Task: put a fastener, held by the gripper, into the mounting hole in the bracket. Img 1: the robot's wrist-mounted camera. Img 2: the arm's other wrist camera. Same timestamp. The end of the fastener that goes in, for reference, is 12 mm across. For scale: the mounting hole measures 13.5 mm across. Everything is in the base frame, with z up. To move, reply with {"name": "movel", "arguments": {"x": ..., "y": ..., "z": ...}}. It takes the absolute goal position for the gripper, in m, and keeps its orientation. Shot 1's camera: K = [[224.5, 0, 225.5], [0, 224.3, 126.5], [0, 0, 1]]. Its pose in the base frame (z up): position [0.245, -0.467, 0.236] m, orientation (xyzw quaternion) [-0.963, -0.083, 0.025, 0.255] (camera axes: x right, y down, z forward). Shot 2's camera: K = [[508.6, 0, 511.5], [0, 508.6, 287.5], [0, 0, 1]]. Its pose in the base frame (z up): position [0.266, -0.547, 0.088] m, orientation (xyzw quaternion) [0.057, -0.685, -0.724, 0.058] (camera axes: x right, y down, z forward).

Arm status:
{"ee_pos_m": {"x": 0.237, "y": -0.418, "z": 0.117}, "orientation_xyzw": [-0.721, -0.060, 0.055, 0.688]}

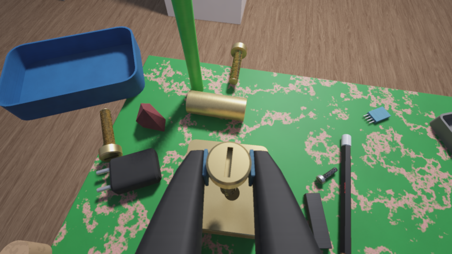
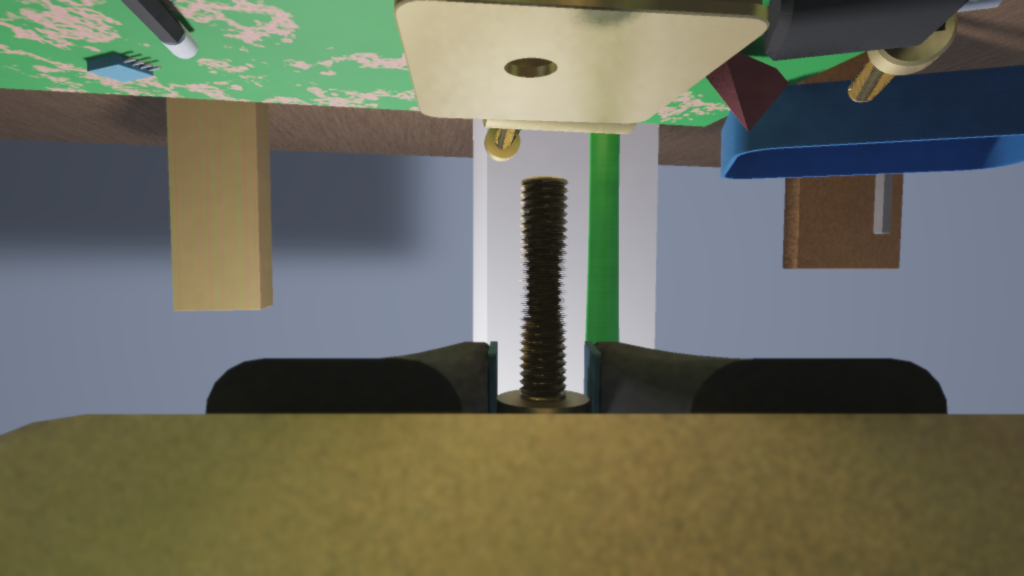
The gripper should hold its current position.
{"name": "movel", "arguments": {"x": 0.237, "y": -0.418, "z": 0.117}}

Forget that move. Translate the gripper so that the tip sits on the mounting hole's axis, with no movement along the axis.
{"name": "movel", "arguments": {"x": 0.240, "y": -0.414, "z": 0.117}}
